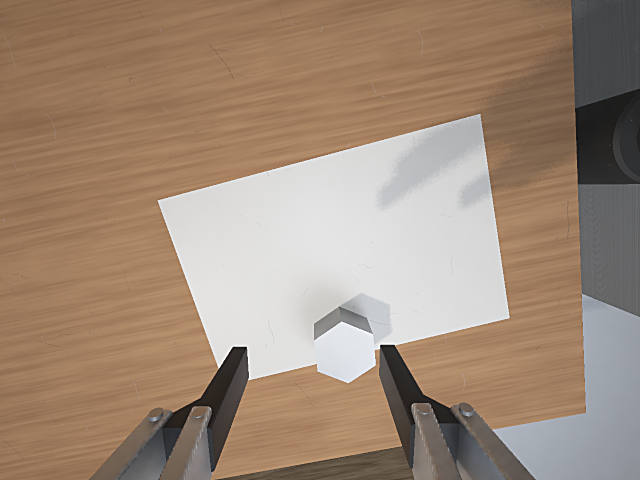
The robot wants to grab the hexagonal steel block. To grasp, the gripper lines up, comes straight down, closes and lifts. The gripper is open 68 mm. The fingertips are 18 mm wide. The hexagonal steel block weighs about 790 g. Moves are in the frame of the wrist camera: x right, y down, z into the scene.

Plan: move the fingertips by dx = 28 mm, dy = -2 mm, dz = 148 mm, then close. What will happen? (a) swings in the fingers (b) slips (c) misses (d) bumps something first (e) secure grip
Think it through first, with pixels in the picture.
Open fingertips: [310, 298] and [375, 297]
Their height above the table: 8 mm
Way in: clear.
Between the pads: nothing. They close 3 mm to the side of it.
Answer: c

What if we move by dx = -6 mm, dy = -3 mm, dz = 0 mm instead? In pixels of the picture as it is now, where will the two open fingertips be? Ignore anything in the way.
[236, 356] and [367, 354]

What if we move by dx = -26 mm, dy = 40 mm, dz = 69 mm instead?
[236, 376] and [325, 374]

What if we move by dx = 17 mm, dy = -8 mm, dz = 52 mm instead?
[290, 319] and [387, 318]

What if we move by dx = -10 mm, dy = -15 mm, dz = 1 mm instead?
[230, 332] and [360, 330]

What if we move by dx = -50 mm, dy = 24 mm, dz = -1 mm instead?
[151, 409] and [283, 407]

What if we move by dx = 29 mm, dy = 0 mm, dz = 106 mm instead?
[310, 310] and [387, 309]

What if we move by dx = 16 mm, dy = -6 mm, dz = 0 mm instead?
[279, 350] and [410, 348]
